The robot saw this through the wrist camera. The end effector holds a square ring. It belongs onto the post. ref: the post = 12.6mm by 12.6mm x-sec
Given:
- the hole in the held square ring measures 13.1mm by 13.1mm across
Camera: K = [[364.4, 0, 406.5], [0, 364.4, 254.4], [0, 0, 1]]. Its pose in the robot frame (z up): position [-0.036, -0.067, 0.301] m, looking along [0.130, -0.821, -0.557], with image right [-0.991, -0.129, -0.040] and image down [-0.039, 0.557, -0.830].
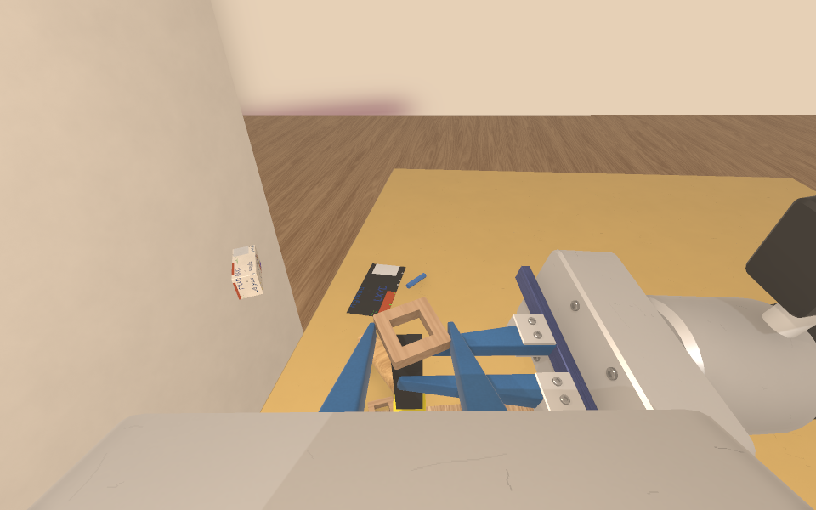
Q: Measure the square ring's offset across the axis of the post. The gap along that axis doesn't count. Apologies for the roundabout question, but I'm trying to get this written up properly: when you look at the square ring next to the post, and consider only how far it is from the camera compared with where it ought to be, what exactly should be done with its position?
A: Move it closer to the camera
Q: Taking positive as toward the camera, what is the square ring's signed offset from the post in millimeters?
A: -1.2 mm
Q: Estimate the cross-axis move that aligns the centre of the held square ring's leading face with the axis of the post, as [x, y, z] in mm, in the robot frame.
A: [1.7, 1.5, -0.2]
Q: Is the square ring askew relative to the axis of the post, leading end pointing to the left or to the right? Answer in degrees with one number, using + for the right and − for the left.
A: -0.8
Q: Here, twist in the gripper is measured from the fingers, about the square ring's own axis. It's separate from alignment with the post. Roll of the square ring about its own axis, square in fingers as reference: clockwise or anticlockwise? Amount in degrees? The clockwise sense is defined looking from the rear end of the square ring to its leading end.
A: 23.6° anticlockwise
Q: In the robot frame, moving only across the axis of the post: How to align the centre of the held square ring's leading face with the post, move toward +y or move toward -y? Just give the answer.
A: +y
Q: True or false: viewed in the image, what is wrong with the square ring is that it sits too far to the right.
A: True
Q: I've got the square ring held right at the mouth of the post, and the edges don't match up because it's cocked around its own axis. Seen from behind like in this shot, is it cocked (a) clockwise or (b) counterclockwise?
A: b
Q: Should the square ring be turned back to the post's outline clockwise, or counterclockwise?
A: clockwise
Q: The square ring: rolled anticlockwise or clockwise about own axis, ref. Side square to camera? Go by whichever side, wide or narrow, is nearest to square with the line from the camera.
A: Anticlockwise
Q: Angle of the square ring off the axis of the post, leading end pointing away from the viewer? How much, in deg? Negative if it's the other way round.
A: -0.3
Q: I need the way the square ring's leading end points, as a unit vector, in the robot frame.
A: [0.04, -0.15, -0.99]
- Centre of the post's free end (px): (406, 347)
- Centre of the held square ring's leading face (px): (411, 335)
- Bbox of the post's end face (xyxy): [390, 334, 422, 361]
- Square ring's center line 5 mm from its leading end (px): (411, 327)
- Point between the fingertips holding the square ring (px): (411, 329)
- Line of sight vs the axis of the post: 32.6°
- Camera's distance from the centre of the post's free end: 15.3 cm
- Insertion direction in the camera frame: [0.03, 0.73, 0.68]
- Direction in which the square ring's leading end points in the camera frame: [0.02, 0.73, 0.68]
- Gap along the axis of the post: 0.0064 m
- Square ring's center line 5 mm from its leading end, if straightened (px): (410, 328)
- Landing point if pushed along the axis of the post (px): (411, 344)
